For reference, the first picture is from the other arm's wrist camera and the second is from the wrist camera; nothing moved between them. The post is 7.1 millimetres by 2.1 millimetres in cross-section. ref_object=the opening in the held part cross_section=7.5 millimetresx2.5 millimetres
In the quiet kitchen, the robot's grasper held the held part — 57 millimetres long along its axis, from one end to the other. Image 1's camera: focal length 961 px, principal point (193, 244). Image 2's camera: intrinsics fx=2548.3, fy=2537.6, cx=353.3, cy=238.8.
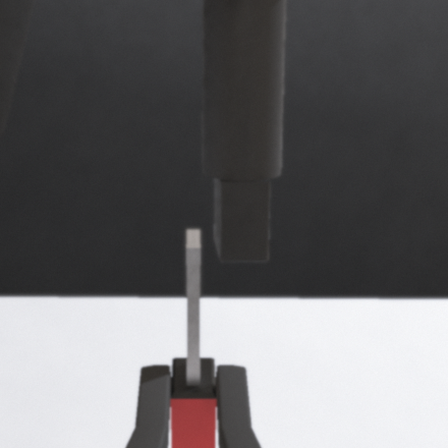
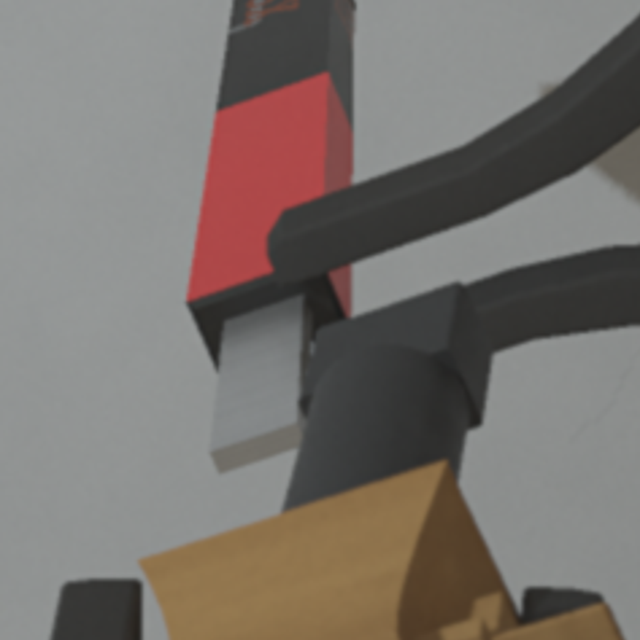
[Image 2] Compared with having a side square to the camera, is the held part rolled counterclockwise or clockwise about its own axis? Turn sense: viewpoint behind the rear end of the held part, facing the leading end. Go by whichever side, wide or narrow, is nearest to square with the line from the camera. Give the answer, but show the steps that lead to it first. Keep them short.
Across its leading end, its midline runs from (334, 364) to (479, 315)
Square to the camera, that would run from (328, 323) to (483, 356)
So it's rolled about 34° counterclockwise
Answer: counterclockwise
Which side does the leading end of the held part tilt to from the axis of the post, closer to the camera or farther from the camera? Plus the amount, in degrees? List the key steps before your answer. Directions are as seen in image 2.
If it were straight, the held part would be seen about 25° from end-on
It's seen about 28° from end-on
Its rear end leans 28 - 25 = 3° farther from the camera, so its leading end points closer to the camera
Answer: 3° closer
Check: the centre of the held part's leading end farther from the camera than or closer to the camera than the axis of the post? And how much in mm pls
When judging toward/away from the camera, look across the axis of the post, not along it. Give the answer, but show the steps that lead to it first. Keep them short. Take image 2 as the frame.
Image 2: leading end at (406, 339), post at (257, 448)
Image 1: leading end at (240, 250), post at (193, 238)
Let g be the gap along the axis, d the offset away from image 2's camera, and s the offset to the right in image 2
s ≈ 10.8 mm
In image 2 it looks -8.7 mm out along the axis: 0.46 g + 0.88 d - 0.05 s = -8.7
In image 1 it looks -1.7 mm out along the axis: 0.92 g + 0.15 d - 0.35 s = -1.7
Solving: g = 4.1 mm, d = -11.4 mm
Answer: 11.4 mm closer
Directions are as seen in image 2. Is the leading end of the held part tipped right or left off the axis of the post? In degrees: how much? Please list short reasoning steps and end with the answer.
Leading end at (406, 339)
30 mm back along its center line: (357, 561)
If it were straight, that would be at (413, 545)
The difference has a component of 55.5 px left
At about 16.17 px/mm, that's 55.5 / 16.17 = 3.4 mm
Its rear end leans asin(3.4 / 30) = 7° that way, so its leading end points right
Answer: 7° right
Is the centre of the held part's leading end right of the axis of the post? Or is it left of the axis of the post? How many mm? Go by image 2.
10.8 mm right
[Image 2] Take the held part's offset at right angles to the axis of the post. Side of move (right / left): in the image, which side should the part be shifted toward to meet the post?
Left
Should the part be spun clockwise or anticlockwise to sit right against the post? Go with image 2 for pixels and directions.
clockwise
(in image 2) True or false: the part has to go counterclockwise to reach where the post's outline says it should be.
False.
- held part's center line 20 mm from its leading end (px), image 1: (242, 104)
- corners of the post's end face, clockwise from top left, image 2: (208, 452), (296, 422), (306, 445), (219, 474)
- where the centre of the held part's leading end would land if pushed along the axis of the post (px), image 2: (405, 316)
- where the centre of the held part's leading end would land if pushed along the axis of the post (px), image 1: (239, 278)
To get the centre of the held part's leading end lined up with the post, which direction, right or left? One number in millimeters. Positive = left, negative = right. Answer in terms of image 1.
6.8
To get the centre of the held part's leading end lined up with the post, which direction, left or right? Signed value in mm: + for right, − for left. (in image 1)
-6.8
